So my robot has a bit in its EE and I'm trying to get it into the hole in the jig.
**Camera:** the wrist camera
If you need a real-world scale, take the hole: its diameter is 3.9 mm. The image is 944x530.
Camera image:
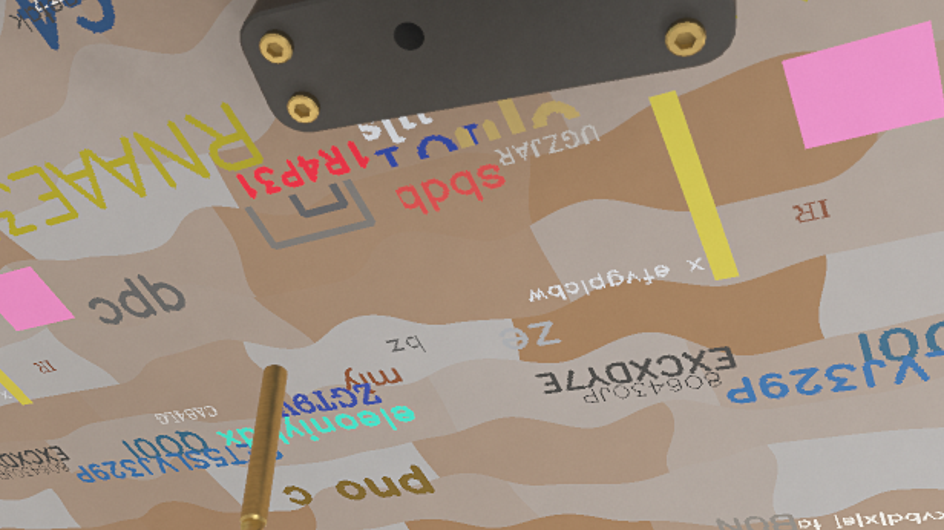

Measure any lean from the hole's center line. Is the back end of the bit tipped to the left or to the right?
right
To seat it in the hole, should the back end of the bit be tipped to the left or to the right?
left
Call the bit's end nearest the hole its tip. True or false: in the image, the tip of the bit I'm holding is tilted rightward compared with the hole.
False
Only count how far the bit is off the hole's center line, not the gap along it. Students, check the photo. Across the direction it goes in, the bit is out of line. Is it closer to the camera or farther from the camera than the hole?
Farther
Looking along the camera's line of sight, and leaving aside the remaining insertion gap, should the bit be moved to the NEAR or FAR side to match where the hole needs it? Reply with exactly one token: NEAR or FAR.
NEAR
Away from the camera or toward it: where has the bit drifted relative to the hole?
Away from it
